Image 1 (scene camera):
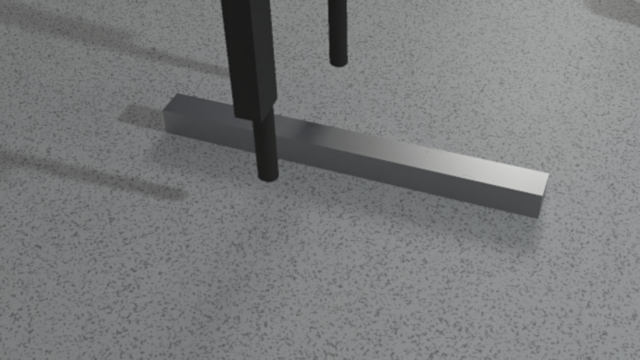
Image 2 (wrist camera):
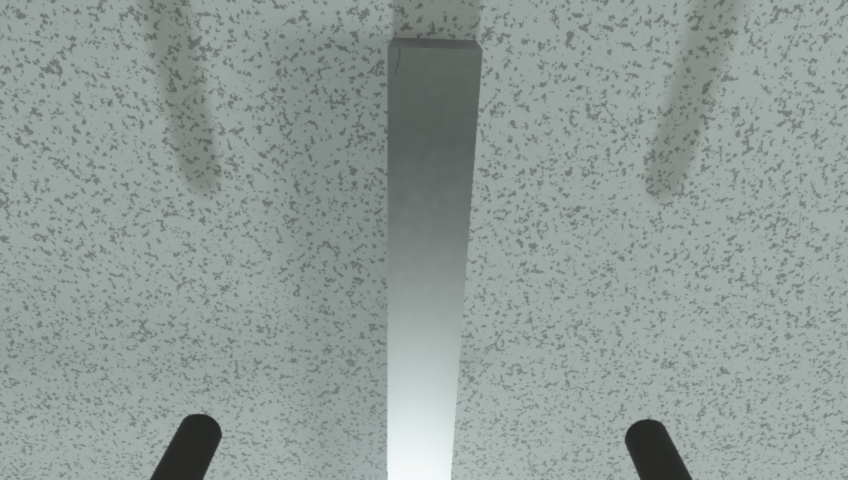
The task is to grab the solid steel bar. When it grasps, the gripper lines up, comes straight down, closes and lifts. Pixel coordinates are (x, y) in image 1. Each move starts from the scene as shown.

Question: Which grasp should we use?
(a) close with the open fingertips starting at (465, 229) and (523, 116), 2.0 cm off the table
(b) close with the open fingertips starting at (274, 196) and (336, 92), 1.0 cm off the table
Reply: (b)

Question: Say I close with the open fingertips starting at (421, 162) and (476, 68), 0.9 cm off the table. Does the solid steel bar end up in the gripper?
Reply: No.

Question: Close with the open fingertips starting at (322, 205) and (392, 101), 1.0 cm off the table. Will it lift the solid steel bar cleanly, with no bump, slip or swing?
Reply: Yes

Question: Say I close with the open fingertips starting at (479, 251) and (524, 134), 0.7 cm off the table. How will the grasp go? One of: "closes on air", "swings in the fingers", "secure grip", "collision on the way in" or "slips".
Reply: swings in the fingers

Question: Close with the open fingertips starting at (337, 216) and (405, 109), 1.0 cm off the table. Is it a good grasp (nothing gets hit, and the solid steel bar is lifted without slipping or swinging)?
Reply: Yes

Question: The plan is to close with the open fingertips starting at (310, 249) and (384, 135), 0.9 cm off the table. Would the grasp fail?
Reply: No

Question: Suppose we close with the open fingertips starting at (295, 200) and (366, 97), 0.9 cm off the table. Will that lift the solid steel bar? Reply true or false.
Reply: true
